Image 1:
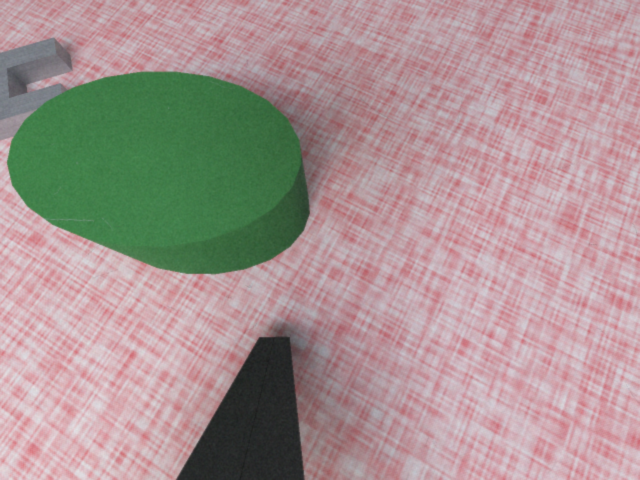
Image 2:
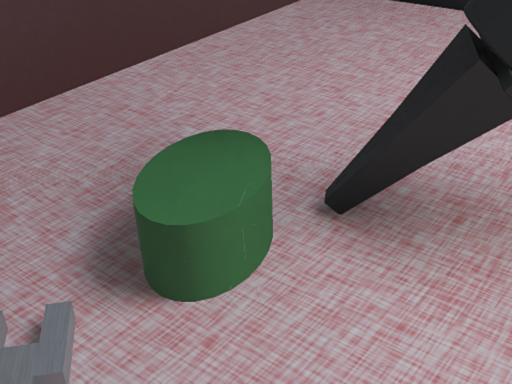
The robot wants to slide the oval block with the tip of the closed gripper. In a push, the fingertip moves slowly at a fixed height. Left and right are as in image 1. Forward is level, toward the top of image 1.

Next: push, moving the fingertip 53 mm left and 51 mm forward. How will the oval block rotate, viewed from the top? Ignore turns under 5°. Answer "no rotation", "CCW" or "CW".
CW

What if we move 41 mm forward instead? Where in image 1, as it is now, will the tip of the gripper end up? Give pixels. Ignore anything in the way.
[280, 242]

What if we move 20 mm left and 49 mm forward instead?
[233, 224]
